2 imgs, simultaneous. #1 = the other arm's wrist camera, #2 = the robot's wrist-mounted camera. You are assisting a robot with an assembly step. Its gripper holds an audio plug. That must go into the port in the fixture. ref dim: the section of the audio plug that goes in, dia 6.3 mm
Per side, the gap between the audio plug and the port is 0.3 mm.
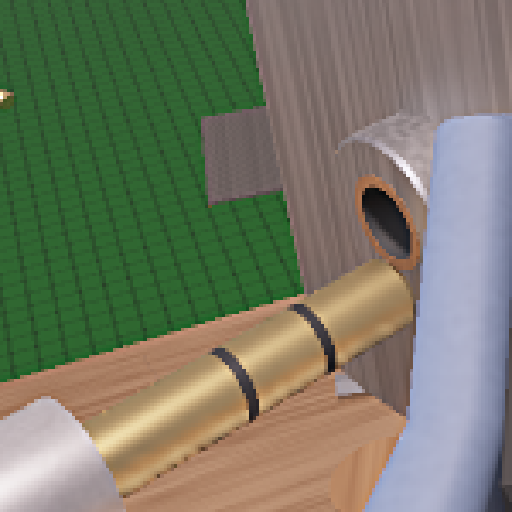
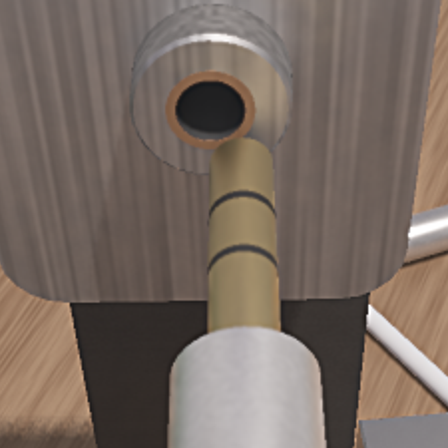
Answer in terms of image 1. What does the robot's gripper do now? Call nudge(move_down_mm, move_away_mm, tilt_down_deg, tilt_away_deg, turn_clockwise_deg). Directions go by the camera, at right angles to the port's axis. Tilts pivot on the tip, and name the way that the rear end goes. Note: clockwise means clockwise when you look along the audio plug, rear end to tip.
nudge(-5.3, -0.3, -1, 1, 0)
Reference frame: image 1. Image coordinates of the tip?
(398, 287)
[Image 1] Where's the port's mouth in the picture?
(386, 223)
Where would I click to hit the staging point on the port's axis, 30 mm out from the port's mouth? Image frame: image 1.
(68, 395)
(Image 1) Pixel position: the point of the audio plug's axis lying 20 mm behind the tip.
(197, 405)
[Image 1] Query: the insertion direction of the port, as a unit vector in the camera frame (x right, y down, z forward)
[0.73, -0.38, 0.56]
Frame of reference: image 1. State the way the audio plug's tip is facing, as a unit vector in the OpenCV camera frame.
[0.72, -0.38, 0.58]
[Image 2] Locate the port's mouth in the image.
(210, 111)
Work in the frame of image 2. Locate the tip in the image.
(240, 158)
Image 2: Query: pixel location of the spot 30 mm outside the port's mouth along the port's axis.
(199, 330)
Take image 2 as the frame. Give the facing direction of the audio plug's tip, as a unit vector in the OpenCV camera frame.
[0.04, -0.80, 0.60]
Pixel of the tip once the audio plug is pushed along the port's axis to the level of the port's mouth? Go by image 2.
(241, 147)
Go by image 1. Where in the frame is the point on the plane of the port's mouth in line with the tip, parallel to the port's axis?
(415, 278)
